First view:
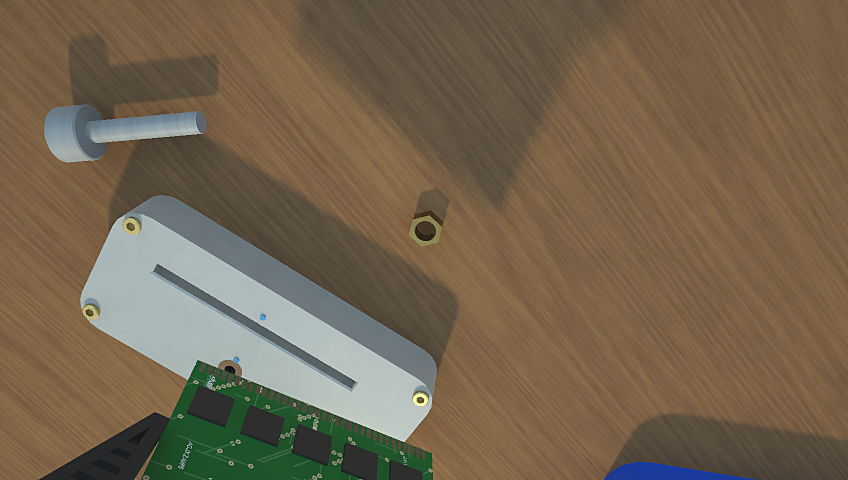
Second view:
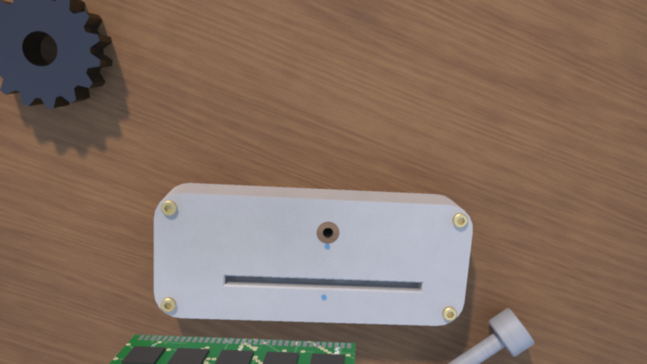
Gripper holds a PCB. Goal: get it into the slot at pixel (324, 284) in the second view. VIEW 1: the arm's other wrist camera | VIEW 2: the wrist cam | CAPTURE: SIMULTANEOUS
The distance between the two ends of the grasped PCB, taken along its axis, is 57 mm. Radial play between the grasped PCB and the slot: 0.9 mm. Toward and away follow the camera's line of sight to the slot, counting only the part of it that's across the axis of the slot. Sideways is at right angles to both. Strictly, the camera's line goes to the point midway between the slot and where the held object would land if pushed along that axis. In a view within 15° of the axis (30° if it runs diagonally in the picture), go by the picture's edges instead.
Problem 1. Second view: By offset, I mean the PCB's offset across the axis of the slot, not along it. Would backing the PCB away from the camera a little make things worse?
Yes
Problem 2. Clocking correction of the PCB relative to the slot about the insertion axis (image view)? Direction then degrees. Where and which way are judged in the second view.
CW 4 deg
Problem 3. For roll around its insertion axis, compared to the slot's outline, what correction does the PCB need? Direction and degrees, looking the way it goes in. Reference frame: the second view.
Clockwise 4°
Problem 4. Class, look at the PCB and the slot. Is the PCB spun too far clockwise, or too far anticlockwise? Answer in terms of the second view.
anticlockwise
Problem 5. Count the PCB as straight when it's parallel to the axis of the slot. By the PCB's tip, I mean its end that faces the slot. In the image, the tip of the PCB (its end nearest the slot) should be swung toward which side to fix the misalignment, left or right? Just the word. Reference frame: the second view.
left
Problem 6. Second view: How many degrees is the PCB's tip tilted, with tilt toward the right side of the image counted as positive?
8°
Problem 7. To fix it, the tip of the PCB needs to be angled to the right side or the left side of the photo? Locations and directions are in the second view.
It needs to be angled to the left side.
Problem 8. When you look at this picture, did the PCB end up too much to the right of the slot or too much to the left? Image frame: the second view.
left
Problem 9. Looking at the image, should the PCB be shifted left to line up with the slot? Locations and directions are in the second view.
No
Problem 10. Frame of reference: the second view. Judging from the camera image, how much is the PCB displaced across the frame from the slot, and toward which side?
28.4 mm toward the left
